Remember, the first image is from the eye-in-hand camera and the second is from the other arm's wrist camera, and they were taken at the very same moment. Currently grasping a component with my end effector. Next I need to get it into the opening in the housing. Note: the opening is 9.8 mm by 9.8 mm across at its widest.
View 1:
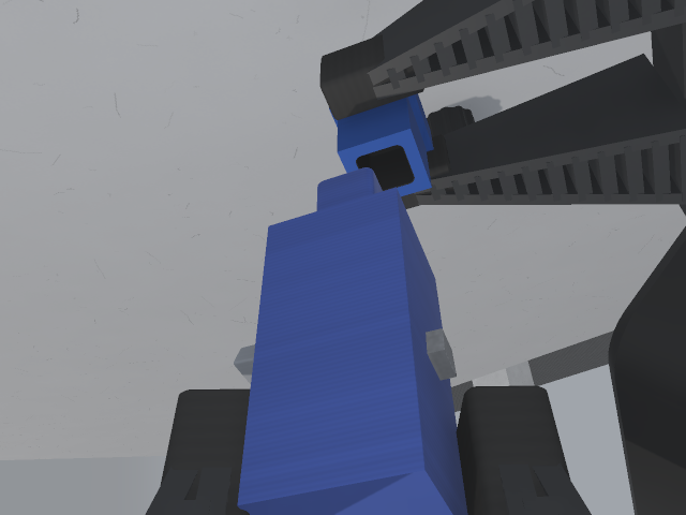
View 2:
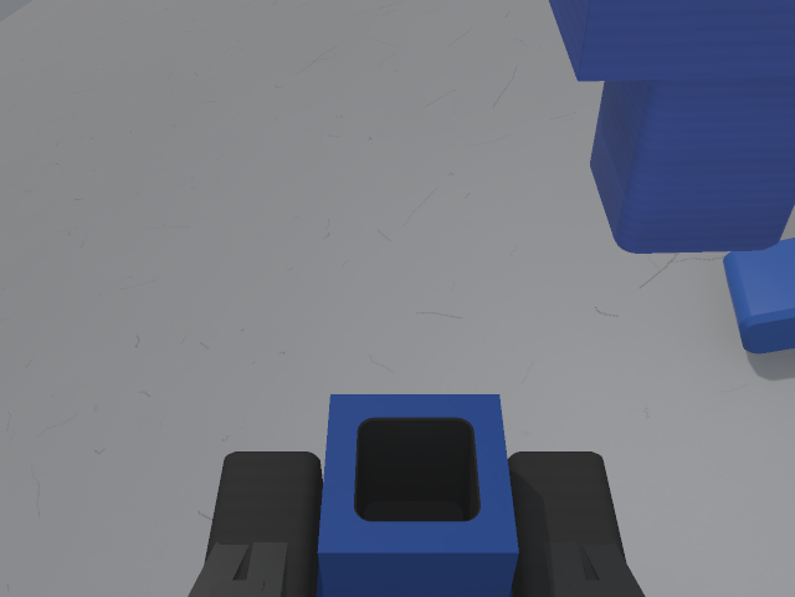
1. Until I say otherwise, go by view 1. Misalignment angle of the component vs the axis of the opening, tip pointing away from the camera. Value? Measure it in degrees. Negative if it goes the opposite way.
-1

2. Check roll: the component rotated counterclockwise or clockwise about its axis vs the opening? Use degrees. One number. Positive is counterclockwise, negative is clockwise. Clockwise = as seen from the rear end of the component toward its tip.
0

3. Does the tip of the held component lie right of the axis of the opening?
No

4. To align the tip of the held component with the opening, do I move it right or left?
Right

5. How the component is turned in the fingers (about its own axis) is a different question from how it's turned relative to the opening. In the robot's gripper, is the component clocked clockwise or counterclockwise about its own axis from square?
Counterclockwise

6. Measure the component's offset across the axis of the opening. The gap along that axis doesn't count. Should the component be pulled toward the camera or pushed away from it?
pushed

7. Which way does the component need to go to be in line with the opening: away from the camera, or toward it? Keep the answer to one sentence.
It needs to go away from the camera.

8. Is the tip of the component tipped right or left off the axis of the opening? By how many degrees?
0 degrees
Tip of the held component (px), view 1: (353, 194)
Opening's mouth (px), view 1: (385, 170)
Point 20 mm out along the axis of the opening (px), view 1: (390, 234)
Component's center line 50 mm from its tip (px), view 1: (361, 491)
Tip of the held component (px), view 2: (677, 204)
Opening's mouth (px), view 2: (416, 466)
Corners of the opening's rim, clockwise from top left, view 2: (359, 418), (471, 418), (479, 519), (355, 519)
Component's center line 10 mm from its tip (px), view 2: (721, 48)
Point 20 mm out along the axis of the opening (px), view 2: (421, 292)
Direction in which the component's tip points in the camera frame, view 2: [0.03, 0.72, 0.70]
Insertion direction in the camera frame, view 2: [0.00, 0.72, 0.70]
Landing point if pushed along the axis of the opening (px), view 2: (598, 451)
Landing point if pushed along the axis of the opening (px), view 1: (352, 110)

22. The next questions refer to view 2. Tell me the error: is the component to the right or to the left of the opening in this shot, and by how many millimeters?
To the right, 14.6 millimeters
